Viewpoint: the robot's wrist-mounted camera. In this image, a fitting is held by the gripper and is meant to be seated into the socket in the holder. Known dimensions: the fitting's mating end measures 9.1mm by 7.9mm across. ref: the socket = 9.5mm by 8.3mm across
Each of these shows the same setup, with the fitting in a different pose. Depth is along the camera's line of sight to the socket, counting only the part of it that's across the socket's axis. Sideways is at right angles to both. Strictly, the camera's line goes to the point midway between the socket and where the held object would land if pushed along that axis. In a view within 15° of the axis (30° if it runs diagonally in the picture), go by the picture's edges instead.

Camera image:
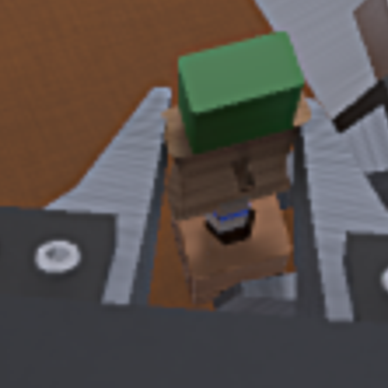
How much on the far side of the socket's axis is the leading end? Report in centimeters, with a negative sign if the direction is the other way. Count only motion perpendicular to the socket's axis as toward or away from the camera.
+0.08

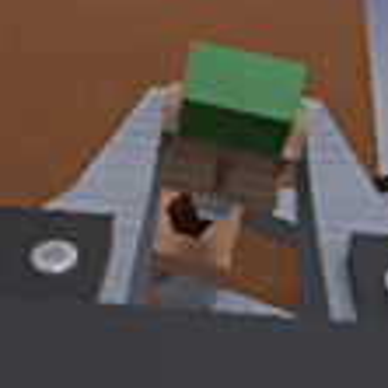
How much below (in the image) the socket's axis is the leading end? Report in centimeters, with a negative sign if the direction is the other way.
+0.07

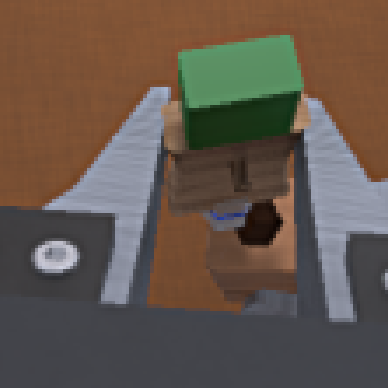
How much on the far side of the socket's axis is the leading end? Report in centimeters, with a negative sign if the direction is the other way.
+0.26

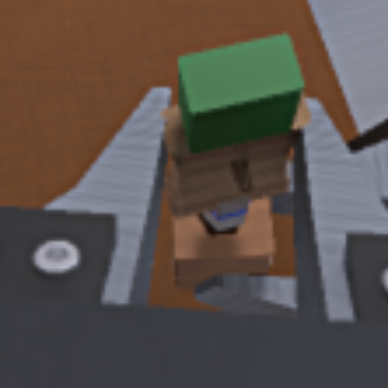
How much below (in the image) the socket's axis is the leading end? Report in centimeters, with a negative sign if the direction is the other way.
+0.14

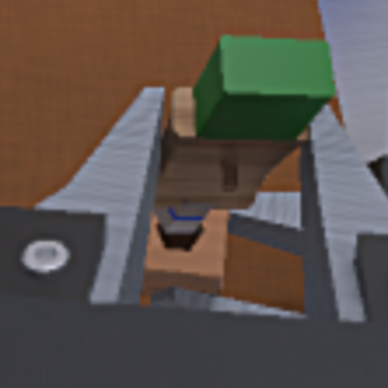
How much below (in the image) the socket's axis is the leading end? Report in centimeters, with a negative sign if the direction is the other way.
+0.27

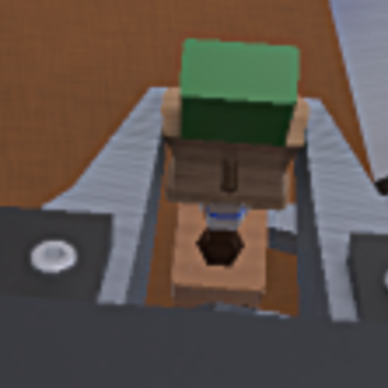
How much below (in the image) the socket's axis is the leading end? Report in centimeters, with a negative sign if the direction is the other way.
0.00

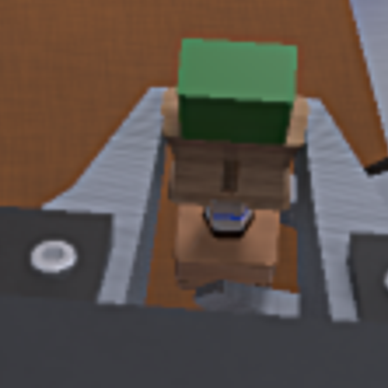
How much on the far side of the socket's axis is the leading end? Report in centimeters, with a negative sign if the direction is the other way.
0.00
